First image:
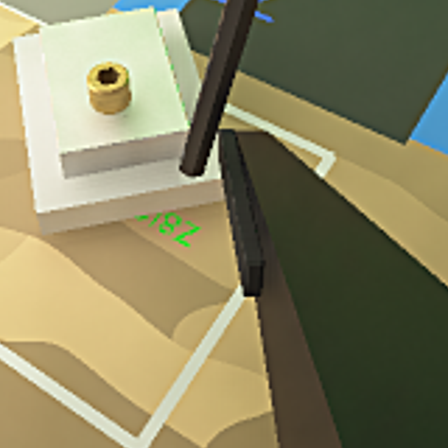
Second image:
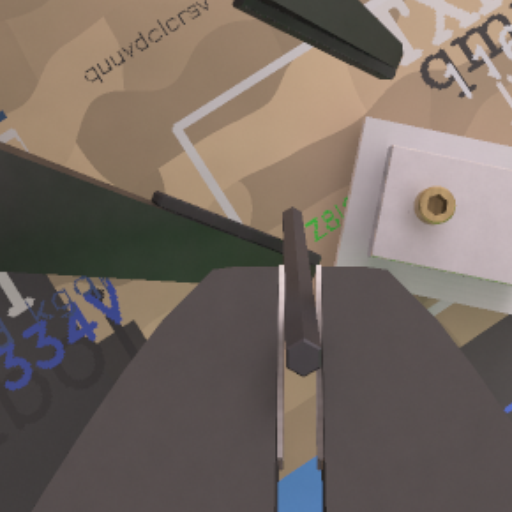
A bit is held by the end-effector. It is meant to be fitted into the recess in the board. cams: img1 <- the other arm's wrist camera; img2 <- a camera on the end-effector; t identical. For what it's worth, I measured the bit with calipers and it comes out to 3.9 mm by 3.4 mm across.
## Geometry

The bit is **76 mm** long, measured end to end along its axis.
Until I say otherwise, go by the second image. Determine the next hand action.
Tilt the bit's rear end 12 degrees up in the image, pivoting on its leading end. Roll it 12 degrees clockwise, as seen from its rear end. Shift the bit 27.3 mm right and 2.6 mm up in the image. Then push it straight in.
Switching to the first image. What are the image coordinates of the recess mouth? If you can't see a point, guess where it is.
(107, 76)
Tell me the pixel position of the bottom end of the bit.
(191, 168)
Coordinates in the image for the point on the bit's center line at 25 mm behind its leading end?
(231, 34)
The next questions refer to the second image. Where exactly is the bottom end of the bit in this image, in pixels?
(292, 217)
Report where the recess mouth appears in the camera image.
(437, 204)
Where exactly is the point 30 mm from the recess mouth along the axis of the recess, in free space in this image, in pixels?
(471, 195)
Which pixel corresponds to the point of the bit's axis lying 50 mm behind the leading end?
(298, 289)
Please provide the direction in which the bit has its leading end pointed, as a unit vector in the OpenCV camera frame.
[-0.02, -0.12, 0.99]
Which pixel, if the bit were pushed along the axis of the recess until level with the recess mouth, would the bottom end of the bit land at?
(291, 218)
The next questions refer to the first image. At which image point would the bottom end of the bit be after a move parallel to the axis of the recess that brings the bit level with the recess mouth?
(191, 196)
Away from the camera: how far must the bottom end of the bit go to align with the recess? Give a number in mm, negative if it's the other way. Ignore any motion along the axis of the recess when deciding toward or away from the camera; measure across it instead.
24.8
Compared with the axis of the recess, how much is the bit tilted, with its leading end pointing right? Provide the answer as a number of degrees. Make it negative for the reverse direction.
-12
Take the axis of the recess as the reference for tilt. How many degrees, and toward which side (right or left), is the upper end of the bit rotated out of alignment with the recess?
12° to the right
